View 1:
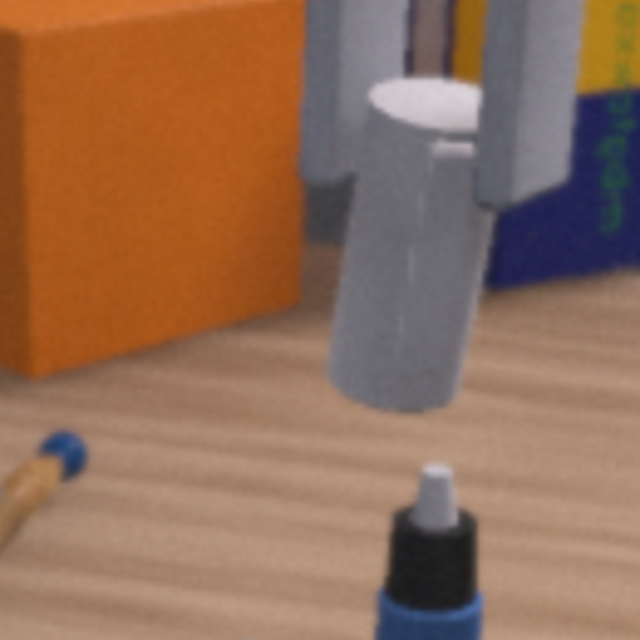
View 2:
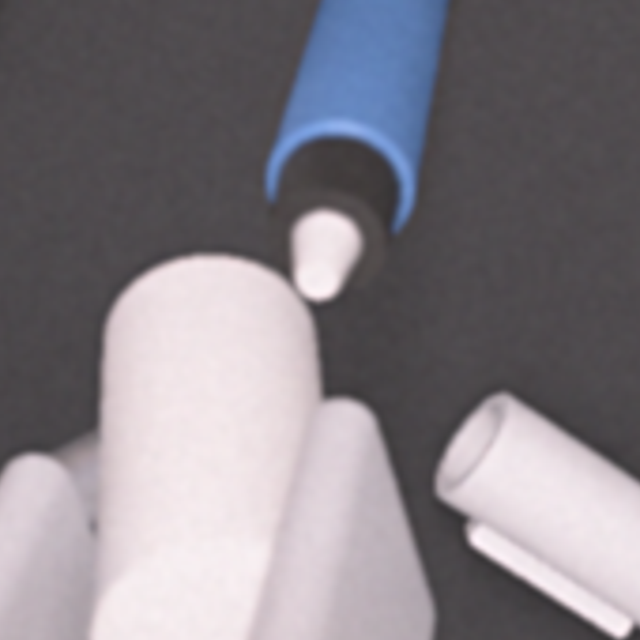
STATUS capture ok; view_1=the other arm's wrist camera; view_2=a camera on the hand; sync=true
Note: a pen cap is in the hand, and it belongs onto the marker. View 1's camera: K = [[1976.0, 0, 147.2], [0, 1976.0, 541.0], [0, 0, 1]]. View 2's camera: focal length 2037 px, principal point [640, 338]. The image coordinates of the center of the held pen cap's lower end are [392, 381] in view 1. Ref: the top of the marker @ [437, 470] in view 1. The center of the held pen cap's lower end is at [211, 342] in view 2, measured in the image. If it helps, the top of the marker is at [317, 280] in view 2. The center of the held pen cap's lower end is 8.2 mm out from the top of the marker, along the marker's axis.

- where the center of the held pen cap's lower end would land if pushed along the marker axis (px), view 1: [388, 455]
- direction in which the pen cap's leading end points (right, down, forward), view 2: [-0.19, -0.55, 0.82]
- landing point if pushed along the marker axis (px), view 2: [230, 282]
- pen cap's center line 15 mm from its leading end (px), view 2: [215, 476]
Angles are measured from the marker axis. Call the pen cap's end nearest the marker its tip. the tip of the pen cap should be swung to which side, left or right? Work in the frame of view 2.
right
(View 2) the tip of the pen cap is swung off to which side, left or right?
left
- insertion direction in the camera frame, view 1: [0.01, 0.91, 0.41]
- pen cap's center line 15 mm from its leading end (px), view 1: [416, 247]
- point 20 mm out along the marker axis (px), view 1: [447, 281]
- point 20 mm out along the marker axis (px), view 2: [277, 439]
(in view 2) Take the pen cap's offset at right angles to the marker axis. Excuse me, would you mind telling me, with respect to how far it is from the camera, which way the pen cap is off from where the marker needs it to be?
Too far from the camera
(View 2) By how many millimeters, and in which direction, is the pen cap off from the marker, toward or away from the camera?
2.1 mm away from the camera
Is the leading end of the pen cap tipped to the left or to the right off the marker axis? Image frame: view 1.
left
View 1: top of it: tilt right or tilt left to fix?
left
